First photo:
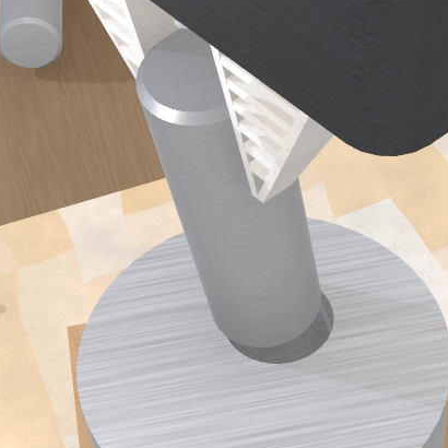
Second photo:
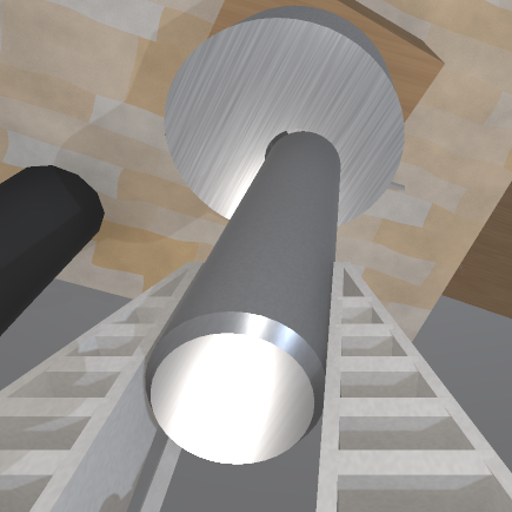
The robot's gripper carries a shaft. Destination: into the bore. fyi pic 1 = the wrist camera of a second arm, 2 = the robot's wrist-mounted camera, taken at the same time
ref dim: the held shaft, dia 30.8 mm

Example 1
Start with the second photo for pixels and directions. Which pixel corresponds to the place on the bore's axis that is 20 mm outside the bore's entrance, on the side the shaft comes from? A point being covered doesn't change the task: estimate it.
(293, 187)

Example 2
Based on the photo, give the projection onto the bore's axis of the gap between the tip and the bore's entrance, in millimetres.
5.5

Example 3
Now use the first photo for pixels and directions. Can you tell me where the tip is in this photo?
(266, 303)

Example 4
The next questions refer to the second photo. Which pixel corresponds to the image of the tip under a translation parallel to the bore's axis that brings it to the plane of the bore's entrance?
(306, 157)

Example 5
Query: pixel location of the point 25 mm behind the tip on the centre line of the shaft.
(295, 193)

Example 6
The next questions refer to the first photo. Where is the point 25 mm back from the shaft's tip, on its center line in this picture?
(252, 250)

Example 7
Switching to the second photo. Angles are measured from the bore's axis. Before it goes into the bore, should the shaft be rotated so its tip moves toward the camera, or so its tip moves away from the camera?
It should be rotated so its tip moves toward the camera.

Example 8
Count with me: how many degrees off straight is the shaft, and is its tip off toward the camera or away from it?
7 degrees, away from the camera.

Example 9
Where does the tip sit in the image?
(304, 164)

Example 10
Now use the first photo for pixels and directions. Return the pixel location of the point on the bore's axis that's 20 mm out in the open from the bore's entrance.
(275, 272)

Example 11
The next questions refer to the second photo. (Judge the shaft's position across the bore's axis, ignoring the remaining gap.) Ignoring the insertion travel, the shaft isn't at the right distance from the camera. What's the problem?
It's too close to the camera.

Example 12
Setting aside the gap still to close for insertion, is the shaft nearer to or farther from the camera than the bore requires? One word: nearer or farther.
nearer

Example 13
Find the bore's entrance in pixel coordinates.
(300, 160)

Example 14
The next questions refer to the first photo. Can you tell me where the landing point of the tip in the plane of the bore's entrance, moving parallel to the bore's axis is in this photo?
(267, 315)

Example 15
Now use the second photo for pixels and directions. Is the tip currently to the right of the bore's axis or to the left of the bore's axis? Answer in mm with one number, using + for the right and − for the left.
2.3

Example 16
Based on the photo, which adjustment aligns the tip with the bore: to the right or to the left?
left

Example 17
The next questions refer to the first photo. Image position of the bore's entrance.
(278, 318)

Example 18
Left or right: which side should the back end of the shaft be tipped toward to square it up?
Right

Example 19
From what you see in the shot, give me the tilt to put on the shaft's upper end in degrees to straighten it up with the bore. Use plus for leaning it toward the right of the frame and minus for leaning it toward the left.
6°
